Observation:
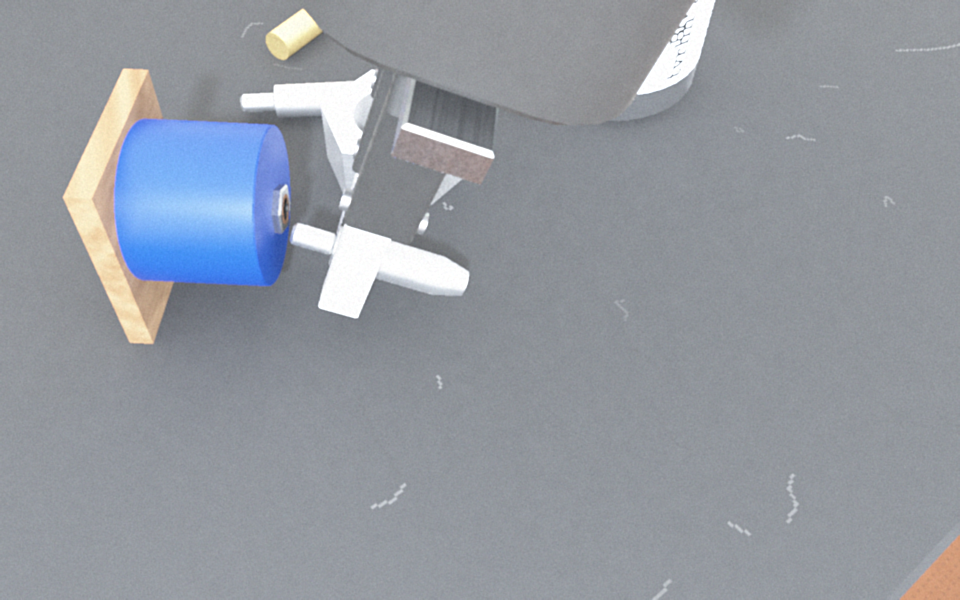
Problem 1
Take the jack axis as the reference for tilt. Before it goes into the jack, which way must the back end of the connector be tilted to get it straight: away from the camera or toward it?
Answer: The back end must be tilted 11.1° toward the camera.

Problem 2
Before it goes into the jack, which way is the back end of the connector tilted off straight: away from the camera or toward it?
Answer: The back end is tilted 11.1° away from the camera.

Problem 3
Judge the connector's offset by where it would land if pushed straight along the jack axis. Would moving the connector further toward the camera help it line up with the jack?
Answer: No

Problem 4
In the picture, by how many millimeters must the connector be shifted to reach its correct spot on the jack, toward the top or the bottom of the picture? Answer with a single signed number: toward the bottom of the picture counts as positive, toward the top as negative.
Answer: -5.8 mm

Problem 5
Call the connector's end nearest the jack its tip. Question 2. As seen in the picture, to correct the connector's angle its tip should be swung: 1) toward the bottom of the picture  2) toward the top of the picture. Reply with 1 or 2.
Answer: 1
